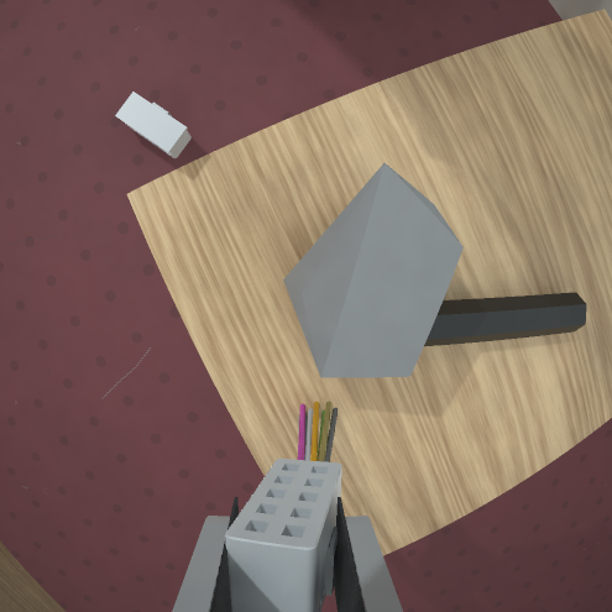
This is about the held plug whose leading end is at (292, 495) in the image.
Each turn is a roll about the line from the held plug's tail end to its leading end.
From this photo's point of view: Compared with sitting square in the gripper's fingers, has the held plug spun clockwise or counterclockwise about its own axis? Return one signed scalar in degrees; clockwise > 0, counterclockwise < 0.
13
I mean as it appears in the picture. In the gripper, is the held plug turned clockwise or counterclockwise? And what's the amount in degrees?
13° clockwise
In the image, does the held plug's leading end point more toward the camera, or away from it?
Toward
